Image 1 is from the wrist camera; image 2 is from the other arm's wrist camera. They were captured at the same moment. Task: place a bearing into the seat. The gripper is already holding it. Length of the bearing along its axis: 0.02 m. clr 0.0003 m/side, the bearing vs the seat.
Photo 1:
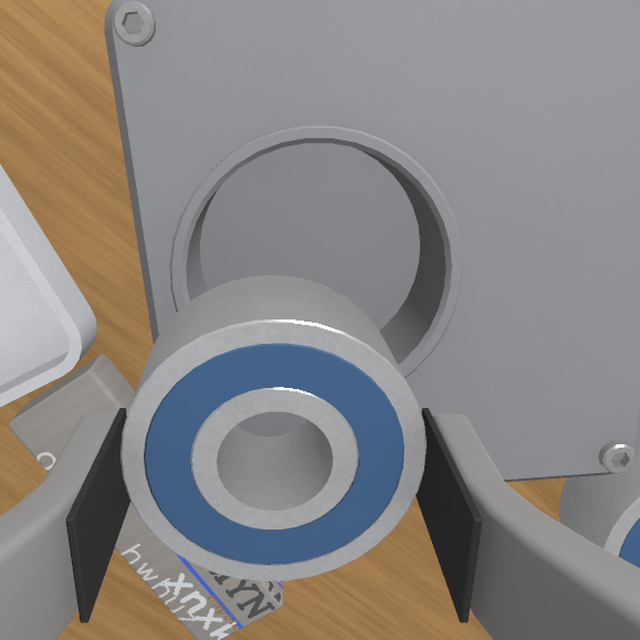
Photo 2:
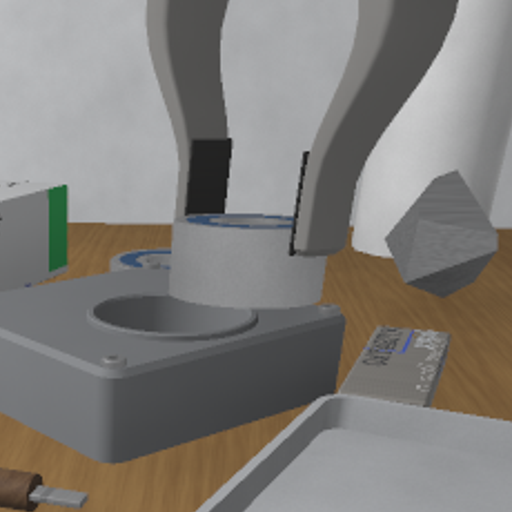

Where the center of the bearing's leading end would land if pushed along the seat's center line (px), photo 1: (270, 386)
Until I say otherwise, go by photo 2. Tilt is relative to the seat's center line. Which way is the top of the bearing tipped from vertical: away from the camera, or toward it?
away
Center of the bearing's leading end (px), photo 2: (243, 294)
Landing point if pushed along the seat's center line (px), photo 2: (242, 306)
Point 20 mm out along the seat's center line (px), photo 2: (175, 240)
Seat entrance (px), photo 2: (171, 311)
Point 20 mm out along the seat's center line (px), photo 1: (324, 313)
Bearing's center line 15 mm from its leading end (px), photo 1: (273, 442)
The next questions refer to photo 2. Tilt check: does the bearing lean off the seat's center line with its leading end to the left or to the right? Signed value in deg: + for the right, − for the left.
-0.6
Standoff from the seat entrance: 3.7 mm
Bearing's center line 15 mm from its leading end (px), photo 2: (249, 241)
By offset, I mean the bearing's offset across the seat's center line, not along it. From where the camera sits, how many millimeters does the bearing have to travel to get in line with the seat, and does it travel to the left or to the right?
20.7 mm, to the left
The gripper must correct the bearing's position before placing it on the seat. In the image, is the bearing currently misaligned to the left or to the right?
To the right
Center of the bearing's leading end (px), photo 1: (270, 395)
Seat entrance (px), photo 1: (316, 278)
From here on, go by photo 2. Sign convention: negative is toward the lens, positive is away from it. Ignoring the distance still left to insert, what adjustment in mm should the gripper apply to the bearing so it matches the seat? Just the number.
-7.3
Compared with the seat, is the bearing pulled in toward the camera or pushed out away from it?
Pushed out
